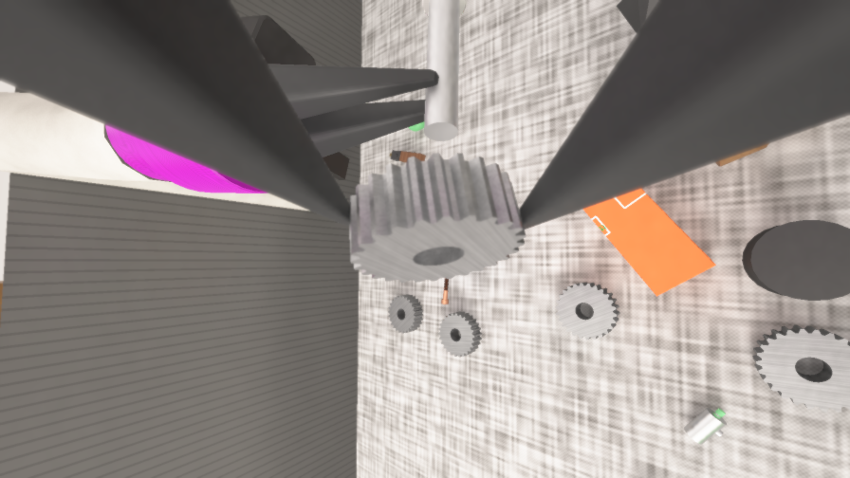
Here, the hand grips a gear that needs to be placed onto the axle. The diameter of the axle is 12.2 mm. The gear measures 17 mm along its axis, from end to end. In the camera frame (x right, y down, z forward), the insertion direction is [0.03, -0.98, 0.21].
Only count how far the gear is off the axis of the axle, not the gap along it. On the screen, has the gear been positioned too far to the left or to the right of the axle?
It has been positioned too far to the left.

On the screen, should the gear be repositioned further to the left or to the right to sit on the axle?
It should be repositioned further to the right.

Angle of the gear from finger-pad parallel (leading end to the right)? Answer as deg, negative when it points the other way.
-9

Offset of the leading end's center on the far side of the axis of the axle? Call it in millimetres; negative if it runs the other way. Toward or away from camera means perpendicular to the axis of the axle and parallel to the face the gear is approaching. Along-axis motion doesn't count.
-8.0

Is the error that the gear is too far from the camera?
No

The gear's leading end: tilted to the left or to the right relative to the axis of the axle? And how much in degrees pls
9° left

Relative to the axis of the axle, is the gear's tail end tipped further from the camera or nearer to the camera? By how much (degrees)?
10° nearer

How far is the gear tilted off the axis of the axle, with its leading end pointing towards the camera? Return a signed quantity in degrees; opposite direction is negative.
-10
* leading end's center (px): (431, 205)
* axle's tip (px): (441, 132)
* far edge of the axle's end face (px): (440, 141)
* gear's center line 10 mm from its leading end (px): (435, 234)
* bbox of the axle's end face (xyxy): [424, 122, 458, 141]
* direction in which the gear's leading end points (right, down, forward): [-0.12, -0.92, 0.38]
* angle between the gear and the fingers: 80°
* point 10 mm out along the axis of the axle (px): (440, 157)
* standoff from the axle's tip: 30.6 mm
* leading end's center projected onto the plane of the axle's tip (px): (433, 118)
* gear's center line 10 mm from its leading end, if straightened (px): (430, 236)
